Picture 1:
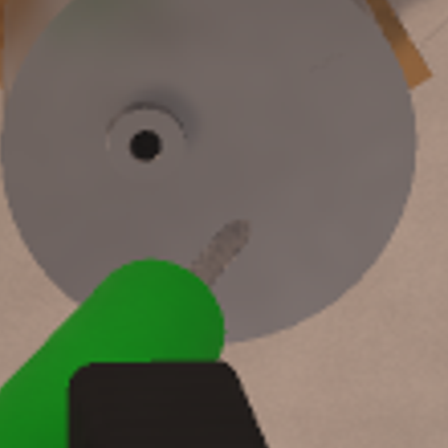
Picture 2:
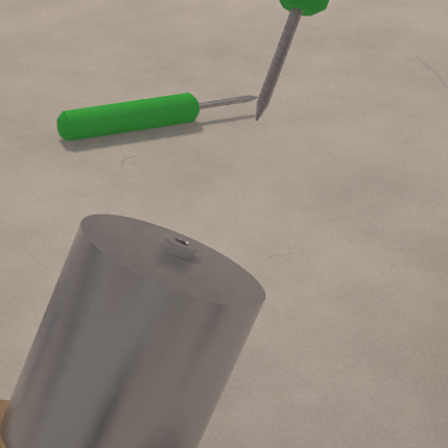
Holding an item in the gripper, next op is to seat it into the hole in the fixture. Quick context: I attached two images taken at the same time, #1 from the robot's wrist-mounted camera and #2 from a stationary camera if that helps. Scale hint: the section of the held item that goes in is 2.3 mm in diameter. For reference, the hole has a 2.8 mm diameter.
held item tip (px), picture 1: (247,220)
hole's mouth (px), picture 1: (146,146)
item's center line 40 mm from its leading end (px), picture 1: (89,404)
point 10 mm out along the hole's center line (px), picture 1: (151,180)
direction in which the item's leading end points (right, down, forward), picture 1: [0.35, -0.29, 0.89]
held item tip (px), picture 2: (256,120)
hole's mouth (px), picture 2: (182,241)
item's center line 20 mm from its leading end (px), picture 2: (292,22)
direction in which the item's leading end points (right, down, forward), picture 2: [-0.35, 0.93, -0.06]
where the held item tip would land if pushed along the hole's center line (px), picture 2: (197,257)
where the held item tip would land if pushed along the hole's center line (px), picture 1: (220,116)
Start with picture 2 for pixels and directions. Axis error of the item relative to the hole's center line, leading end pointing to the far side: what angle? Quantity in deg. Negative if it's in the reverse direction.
-20
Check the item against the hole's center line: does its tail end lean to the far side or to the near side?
far side
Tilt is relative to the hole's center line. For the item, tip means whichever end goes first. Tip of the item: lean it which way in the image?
Left
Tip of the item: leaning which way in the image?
Right
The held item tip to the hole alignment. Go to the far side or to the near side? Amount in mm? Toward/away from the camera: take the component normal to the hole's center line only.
far side, 6.2 mm
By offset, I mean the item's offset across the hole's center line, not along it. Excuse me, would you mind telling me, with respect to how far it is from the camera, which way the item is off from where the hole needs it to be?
Too near the camera
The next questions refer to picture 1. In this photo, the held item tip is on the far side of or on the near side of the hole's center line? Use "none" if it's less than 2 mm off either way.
none
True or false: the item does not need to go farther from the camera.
False
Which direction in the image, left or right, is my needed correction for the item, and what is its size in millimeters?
Left, 7.2 mm
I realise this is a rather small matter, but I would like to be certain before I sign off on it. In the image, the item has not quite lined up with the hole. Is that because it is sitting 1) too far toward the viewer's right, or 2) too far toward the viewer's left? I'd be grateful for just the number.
1
